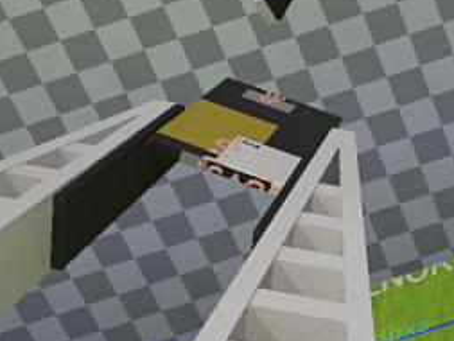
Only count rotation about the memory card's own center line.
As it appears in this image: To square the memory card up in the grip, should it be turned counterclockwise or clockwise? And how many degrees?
11.0° counterclockwise
